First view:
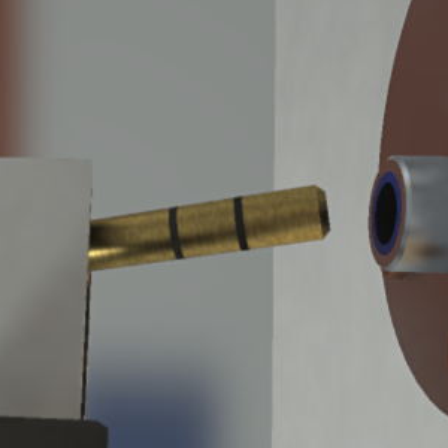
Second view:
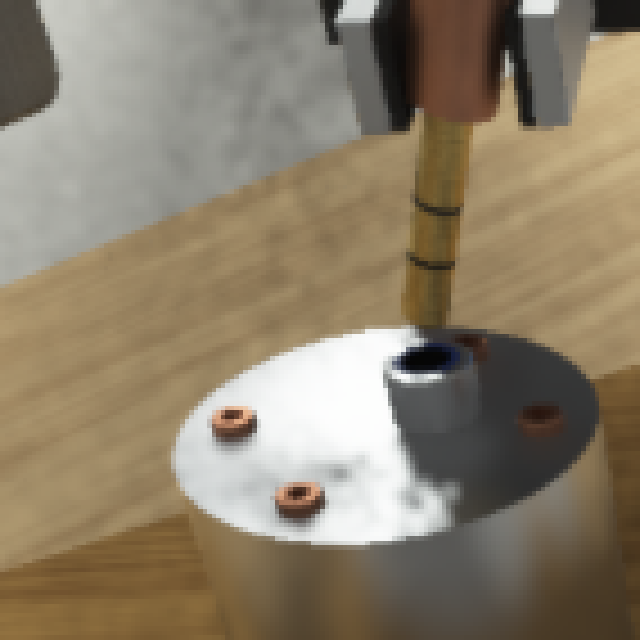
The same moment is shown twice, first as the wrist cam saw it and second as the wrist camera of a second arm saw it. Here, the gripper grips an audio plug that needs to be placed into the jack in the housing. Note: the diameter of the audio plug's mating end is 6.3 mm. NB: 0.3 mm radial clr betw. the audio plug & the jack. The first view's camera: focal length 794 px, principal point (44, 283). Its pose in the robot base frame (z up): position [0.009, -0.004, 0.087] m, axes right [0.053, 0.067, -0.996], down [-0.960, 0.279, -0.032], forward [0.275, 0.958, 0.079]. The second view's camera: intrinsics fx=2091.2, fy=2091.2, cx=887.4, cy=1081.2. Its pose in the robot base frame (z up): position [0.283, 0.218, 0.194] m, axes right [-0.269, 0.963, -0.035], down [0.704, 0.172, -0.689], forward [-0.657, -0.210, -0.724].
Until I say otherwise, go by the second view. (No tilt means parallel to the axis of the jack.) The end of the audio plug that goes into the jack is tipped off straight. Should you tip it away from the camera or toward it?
toward

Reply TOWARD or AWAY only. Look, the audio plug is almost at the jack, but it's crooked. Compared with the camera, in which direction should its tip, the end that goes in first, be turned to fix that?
TOWARD

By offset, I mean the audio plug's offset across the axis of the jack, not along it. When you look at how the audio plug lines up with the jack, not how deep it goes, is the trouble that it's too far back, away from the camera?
No

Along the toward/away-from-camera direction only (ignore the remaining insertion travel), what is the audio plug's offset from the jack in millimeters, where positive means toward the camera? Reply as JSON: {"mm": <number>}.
{"mm": 1.1}

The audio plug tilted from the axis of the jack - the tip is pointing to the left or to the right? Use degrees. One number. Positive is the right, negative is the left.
-16.9
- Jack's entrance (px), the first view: (386, 213)
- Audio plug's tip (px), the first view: (327, 210)
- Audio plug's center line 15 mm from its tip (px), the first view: (195, 230)
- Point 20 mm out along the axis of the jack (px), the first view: (203, 209)
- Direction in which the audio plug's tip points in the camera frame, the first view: [0.94, -0.12, -0.33]
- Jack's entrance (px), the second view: (426, 359)
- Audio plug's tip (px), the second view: (423, 321)
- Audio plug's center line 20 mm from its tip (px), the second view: (441, 177)
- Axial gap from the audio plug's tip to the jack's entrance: 5.9 mm
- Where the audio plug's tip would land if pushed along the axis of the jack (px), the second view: (432, 362)
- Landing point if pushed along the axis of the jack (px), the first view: (382, 212)
